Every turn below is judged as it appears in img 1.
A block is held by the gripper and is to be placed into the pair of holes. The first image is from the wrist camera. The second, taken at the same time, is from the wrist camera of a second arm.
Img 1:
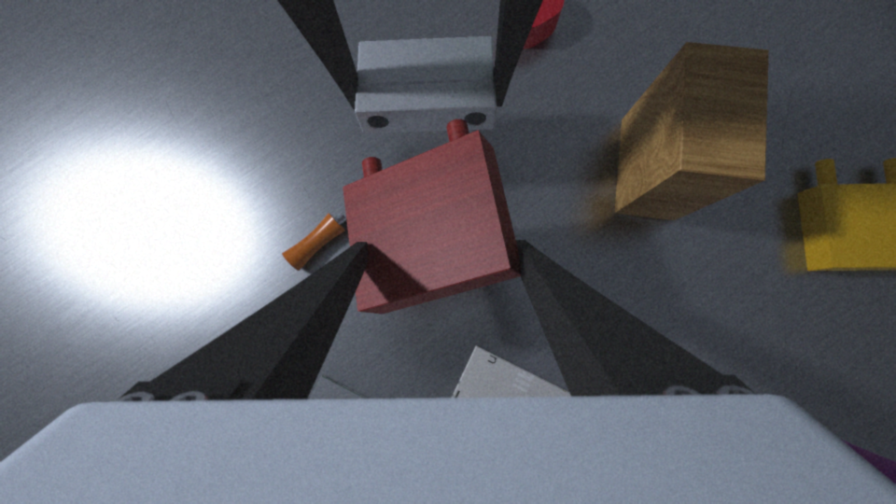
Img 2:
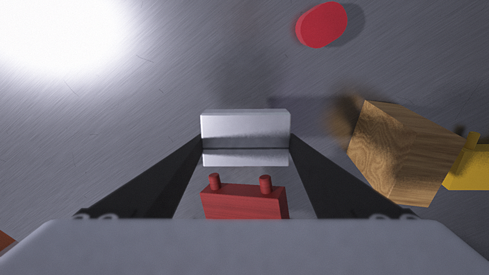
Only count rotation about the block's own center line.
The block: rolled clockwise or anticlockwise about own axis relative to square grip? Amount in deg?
26° anticlockwise

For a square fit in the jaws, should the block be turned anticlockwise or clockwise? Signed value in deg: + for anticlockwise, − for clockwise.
-26
